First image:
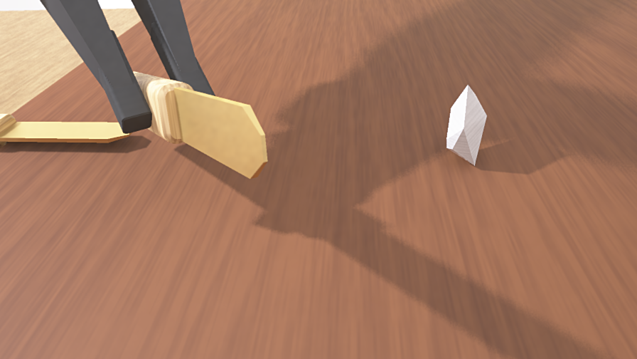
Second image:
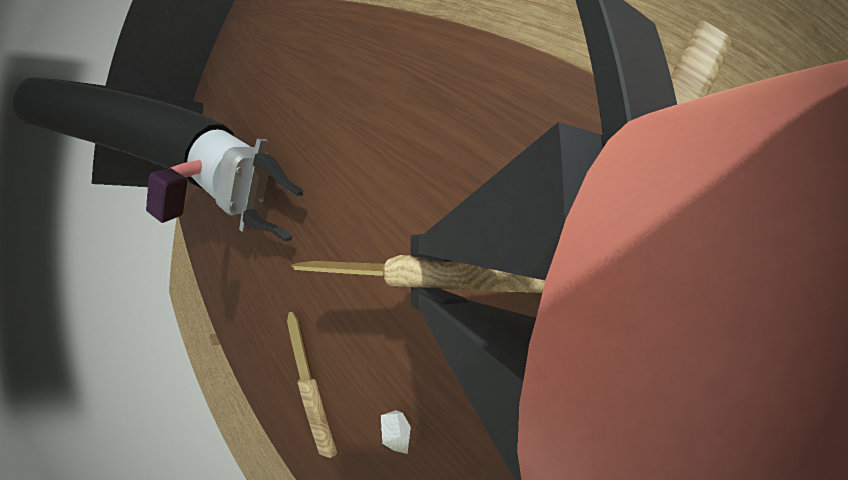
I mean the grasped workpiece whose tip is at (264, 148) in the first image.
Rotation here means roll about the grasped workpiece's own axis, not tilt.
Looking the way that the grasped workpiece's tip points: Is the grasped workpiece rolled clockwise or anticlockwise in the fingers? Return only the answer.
Anticlockwise
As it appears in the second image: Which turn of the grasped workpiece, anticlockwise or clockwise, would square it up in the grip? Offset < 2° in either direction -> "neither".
Clockwise
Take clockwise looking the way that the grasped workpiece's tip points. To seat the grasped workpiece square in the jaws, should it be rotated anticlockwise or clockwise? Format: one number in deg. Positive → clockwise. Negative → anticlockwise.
+6.6
